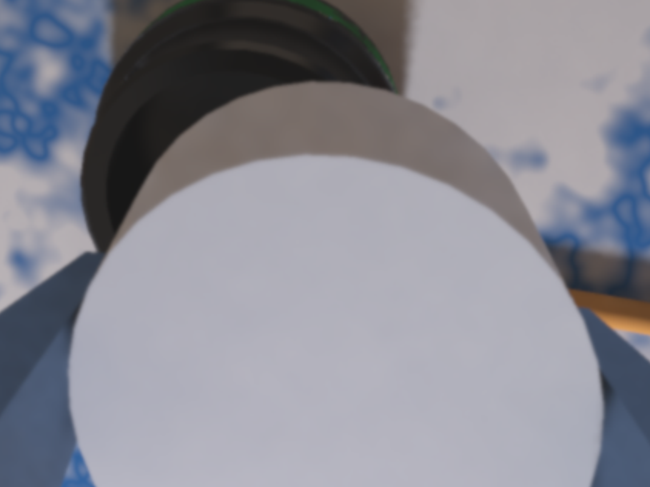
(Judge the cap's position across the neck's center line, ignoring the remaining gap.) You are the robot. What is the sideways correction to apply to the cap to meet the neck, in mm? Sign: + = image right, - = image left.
-15.3 mm

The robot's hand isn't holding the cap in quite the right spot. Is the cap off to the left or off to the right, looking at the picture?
It's off to the right.
